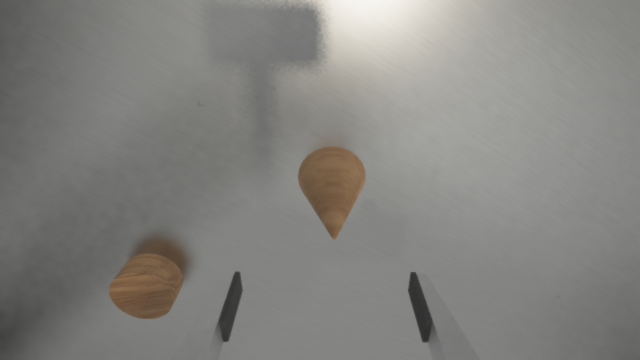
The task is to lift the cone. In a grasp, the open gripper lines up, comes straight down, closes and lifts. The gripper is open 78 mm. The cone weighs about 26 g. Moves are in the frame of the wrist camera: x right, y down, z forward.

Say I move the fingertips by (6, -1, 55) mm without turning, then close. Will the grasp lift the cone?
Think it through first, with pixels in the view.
Open fingertips: (270, 254) and (396, 254)
Their height above the table: 48 mm
Way in: clear.
Between the pads: nothing. They close 15 mm to the side of it.
Answer: No

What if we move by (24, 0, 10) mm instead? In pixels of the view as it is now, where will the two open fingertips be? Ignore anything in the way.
(294, 274) and (452, 275)

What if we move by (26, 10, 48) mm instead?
(302, 273) and (431, 274)

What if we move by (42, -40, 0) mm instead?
(331, 195) and (499, 195)

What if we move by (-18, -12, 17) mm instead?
(214, 247) and (365, 247)
